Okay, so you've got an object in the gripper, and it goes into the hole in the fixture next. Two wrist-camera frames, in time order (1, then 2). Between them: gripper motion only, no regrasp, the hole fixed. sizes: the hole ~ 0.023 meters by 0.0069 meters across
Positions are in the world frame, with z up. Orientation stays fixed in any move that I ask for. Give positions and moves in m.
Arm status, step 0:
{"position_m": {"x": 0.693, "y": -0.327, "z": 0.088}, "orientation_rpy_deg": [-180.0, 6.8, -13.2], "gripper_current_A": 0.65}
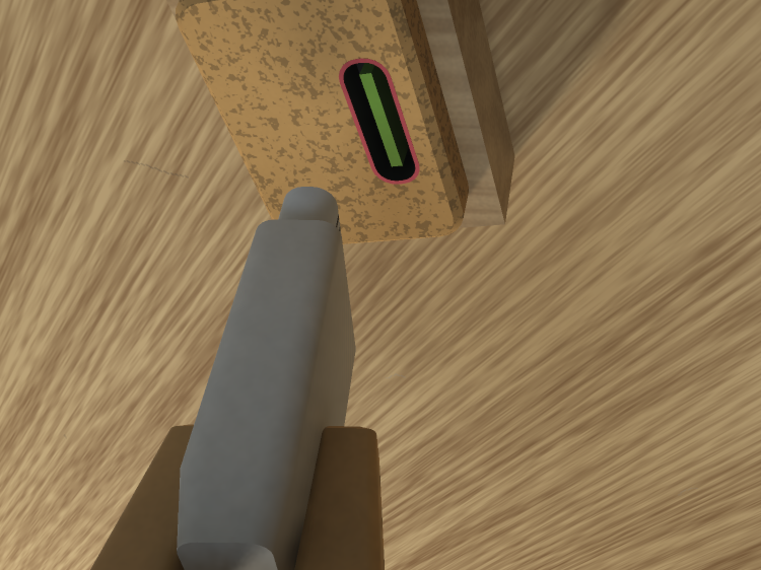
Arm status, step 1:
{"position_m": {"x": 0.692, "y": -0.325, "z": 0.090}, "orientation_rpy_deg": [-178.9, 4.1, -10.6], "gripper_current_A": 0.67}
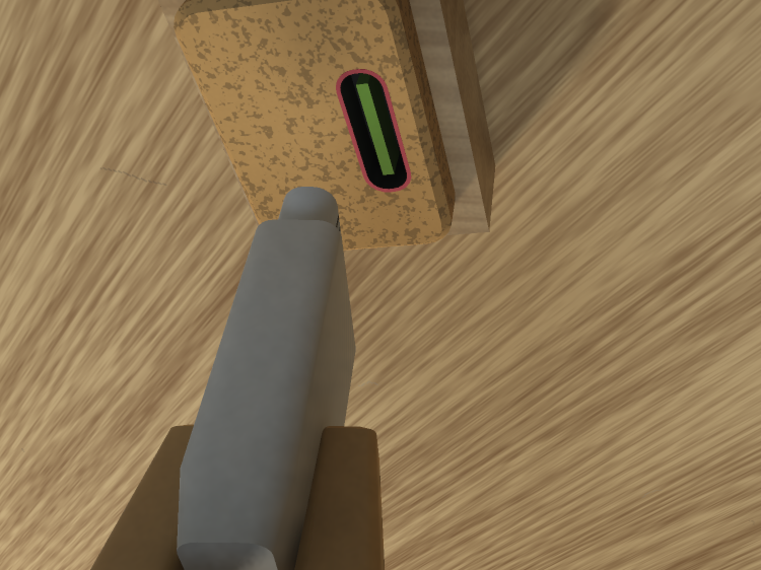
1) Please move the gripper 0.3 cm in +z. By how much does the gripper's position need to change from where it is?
{"x": 0.000, "y": 0.000, "z": 0.003}
